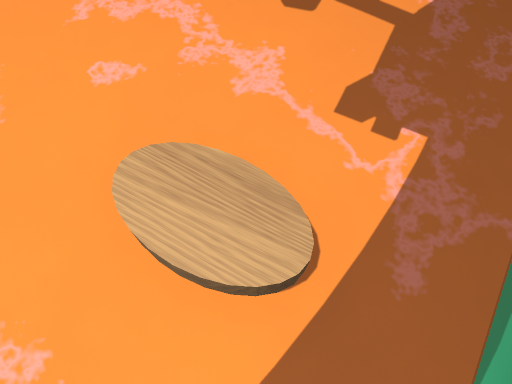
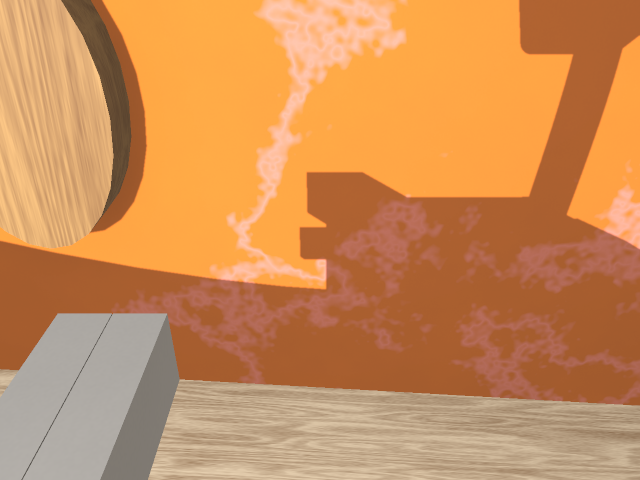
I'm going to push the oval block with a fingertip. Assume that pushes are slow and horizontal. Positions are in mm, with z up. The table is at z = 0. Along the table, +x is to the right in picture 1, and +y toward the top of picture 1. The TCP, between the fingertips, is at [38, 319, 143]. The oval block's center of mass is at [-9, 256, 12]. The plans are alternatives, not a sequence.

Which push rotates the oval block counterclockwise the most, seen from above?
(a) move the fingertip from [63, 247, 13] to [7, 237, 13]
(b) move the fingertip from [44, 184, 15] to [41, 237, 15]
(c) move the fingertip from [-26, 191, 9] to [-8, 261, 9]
(b)

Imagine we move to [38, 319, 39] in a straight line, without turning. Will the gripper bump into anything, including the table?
No

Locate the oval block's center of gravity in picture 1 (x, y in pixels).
[211, 216]

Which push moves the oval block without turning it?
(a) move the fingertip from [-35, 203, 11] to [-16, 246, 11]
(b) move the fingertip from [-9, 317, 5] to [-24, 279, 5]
(a)

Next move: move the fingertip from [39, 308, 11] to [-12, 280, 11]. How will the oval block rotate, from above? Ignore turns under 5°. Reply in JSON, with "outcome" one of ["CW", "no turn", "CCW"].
{"outcome": "CCW"}

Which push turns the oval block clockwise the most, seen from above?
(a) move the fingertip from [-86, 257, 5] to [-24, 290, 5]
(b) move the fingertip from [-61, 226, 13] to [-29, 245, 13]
(a)

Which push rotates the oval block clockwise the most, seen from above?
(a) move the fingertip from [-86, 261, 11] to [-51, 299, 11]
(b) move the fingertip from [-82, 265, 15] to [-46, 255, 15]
(a)
